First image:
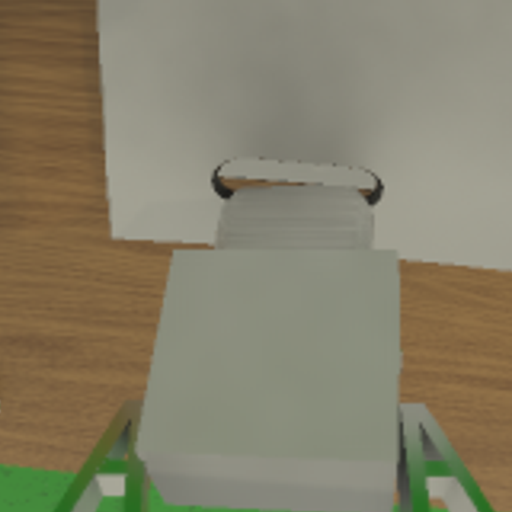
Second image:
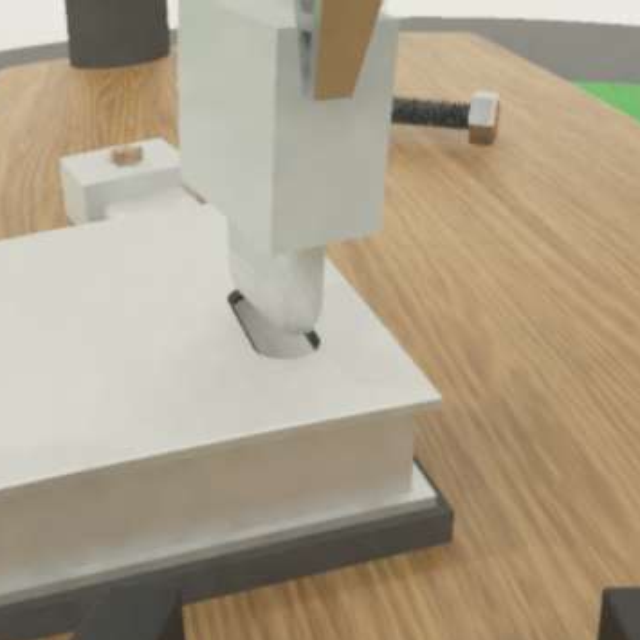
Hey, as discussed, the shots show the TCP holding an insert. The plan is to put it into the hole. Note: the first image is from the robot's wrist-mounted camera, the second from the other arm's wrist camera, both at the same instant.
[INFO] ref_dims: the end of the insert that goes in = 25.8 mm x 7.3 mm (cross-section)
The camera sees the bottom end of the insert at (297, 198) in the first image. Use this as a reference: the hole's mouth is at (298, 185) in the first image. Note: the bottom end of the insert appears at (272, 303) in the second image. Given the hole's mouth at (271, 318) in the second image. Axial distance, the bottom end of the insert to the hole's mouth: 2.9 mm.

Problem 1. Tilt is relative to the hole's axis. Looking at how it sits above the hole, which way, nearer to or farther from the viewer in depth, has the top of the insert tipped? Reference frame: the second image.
Toward the viewer
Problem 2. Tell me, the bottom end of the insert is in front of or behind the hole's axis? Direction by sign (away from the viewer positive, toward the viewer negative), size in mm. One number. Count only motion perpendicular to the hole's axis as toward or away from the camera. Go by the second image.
-0.1
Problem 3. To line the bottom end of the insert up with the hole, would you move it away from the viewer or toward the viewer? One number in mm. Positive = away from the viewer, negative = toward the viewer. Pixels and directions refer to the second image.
0.1
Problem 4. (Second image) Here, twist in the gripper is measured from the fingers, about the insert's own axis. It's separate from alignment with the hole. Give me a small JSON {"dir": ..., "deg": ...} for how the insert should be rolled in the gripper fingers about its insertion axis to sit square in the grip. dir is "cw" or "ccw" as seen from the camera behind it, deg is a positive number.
{"dir": "cw", "deg": 8}
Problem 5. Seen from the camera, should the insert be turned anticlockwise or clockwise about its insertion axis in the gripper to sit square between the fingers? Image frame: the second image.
Clockwise
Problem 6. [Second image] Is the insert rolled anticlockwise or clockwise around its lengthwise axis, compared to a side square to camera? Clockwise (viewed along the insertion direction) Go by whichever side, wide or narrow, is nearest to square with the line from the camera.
anticlockwise
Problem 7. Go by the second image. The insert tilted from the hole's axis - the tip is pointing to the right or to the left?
left
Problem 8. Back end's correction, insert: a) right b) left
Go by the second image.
b
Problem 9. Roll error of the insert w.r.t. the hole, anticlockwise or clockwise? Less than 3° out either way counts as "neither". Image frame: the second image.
anticlockwise
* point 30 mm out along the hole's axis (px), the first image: (303, 328)
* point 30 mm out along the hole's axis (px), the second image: (264, 150)
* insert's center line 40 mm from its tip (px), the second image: (278, 76)
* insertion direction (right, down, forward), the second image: [-0.02, 0.76, 0.65]
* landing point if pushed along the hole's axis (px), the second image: (273, 318)
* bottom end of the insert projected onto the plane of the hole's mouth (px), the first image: (297, 187)
